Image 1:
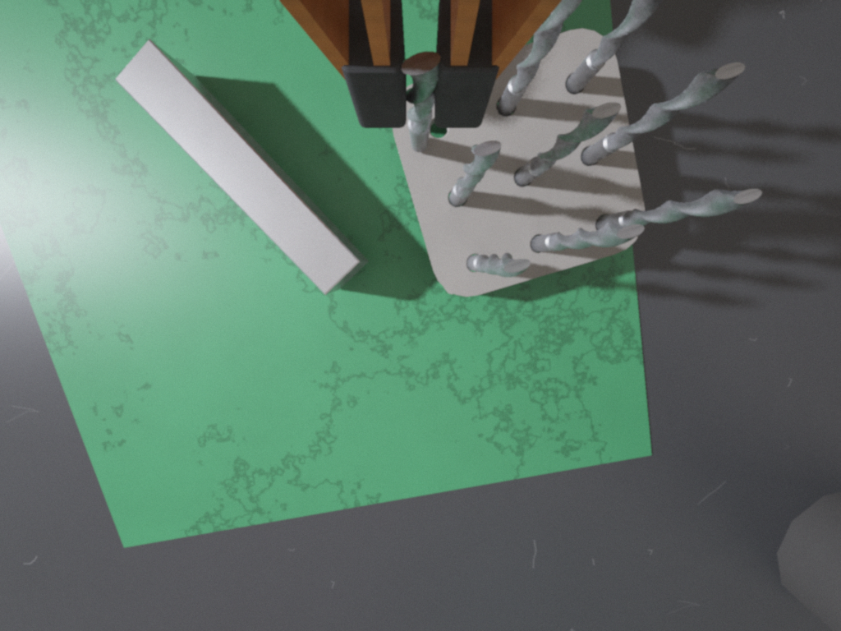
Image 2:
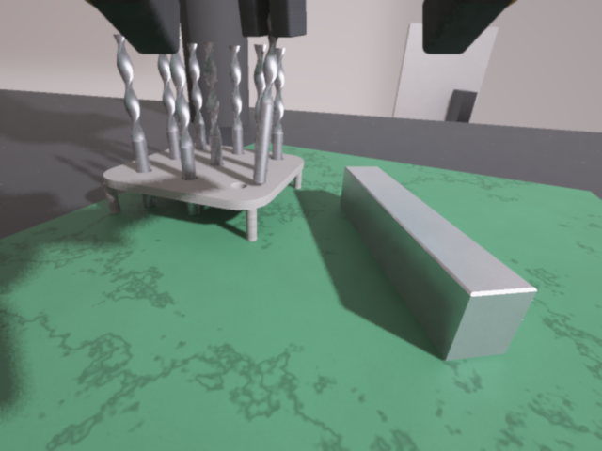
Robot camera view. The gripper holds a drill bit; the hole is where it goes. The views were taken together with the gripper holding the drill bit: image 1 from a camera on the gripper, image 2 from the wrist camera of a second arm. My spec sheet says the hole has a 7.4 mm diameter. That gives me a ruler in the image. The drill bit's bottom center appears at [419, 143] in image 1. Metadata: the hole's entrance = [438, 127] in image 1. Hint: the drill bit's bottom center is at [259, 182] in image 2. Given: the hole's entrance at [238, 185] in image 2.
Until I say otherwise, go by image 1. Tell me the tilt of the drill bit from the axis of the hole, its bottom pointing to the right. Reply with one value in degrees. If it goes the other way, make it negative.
-1
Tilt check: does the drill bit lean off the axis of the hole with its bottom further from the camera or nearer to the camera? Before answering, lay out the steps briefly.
Bottom at [419, 143]
50 mm back along its center line: [419, 111]
If it were straight, that would be at [418, 73]
The difference has a component of 36.2 px nearer to the camera
At about 4.44 px/mm, that's 36.2 / 4.44 = 8.2 mm
Its tail end leans asin(8.2 / 50) = 9° that way, so its bottom points further from the camera
Final answer: further
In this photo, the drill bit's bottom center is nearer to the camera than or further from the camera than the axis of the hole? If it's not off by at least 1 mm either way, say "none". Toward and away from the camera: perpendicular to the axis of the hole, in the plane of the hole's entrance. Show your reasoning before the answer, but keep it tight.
Image 1: bottom at [419, 143], hole at [438, 127]
Image 2: bottom at [259, 182], hole at [238, 185]
Let g be the gap along the axis, d the offset away from image 1's camera, and s the offset to the right in image 1
s ≈ -7.2 mm
In image 1 it looks -6.3 mm out along the axis: 0.34 g + 0.94 d + 0.07 s = -6.3
In image 2 it looks 1.2 mm out along the axis: 0.94 g - 0.23 d + 0.26 s = 1.2
Solving: g = 1.6 mm, d = -6.8 mm
Final answer: nearer
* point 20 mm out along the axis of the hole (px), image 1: [442, 104]
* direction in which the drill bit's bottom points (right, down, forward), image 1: [-0.01, -0.32, 0.95]
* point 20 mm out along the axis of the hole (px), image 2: [237, 144]
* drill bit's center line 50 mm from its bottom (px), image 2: [270, 70]
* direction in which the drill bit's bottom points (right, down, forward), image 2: [-0.14, 0.94, 0.33]
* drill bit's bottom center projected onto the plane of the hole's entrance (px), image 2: [259, 185]
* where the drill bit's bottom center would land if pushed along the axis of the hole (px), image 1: [419, 144]
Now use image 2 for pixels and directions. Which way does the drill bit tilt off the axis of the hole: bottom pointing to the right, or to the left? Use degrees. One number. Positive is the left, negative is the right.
6
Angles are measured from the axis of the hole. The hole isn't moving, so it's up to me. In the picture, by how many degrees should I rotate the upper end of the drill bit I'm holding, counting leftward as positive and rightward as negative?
6°
